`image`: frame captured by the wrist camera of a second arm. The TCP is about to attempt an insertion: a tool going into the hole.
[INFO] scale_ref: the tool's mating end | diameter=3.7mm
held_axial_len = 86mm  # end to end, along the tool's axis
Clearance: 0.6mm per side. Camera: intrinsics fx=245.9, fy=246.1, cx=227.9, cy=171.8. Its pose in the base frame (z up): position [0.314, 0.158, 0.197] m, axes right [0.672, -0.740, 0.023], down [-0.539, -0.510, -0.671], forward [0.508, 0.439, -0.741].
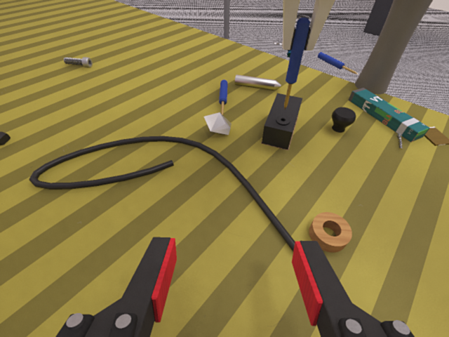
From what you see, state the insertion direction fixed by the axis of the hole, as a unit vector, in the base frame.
[0.08, 0.03, -1.00]

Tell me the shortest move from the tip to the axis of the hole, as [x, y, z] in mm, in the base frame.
[-3.2, -2.3, -0.3]

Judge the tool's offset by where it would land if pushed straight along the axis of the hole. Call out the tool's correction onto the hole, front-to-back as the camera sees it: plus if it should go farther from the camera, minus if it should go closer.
-4 mm

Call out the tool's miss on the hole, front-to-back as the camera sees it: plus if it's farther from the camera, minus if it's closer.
+4 mm

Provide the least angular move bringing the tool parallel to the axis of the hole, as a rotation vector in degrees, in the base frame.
[3, -6, 0]

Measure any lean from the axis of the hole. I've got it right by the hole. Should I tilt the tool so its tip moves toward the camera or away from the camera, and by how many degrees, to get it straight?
Tip away from the camera, 7°

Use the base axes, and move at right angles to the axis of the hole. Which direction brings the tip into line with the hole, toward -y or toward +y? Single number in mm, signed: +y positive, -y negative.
-2

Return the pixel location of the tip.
(284, 109)

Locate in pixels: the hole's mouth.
(283, 119)

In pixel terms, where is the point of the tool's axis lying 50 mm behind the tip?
(294, 62)

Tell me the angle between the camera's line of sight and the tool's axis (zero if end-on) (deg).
60°

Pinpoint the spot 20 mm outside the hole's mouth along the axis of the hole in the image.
(286, 104)

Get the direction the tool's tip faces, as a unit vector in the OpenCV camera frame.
[-0.02, 0.70, 0.72]

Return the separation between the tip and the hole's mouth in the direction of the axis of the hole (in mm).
10 mm

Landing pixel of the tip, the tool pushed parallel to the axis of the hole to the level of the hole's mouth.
(283, 117)
